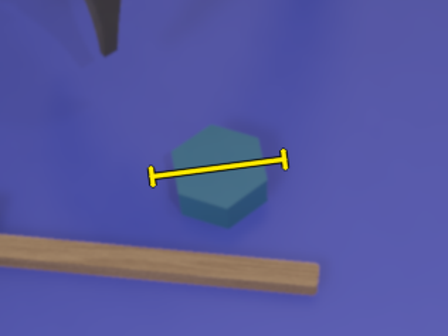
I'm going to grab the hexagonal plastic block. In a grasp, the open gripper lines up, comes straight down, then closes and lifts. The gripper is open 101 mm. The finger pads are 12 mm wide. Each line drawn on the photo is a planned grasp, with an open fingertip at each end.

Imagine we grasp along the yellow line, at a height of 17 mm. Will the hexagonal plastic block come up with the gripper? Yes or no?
Yes
